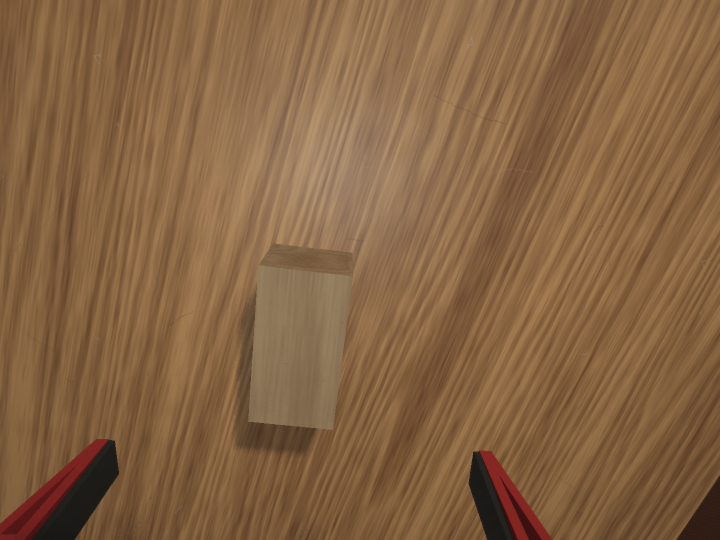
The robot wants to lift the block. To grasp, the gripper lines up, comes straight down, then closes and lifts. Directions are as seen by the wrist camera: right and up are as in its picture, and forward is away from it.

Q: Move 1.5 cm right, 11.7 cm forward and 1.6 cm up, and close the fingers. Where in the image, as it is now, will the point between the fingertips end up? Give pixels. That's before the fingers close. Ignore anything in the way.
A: (359, 332)

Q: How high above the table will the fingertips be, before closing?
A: 2.2 cm

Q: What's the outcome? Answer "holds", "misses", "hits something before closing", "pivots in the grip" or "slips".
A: hits something before closing

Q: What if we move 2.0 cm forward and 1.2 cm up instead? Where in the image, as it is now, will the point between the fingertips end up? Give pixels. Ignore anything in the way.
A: (305, 393)

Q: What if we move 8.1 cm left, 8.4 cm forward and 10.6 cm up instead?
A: (137, 136)

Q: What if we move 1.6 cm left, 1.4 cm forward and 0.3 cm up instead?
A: (247, 429)

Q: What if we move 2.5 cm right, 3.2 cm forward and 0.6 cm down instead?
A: (388, 438)
